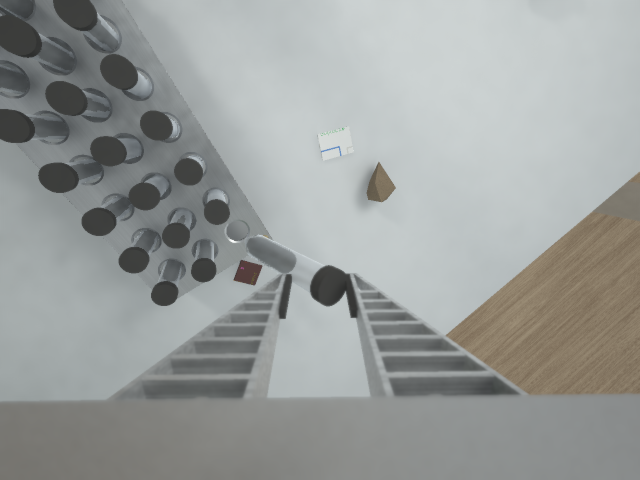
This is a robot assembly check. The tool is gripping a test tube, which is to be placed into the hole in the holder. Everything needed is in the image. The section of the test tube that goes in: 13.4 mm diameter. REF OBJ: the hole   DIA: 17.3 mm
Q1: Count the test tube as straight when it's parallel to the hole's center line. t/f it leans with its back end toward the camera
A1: false
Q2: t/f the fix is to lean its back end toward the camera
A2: true
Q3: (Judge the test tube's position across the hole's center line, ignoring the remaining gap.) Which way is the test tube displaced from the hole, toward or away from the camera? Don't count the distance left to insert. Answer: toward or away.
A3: toward
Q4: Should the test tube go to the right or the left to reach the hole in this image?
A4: The left
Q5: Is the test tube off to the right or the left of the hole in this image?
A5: The right
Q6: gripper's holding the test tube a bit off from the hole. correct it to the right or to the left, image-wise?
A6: to the left
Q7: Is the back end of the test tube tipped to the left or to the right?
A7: right
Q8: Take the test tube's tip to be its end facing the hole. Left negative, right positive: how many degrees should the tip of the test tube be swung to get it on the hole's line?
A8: 21°
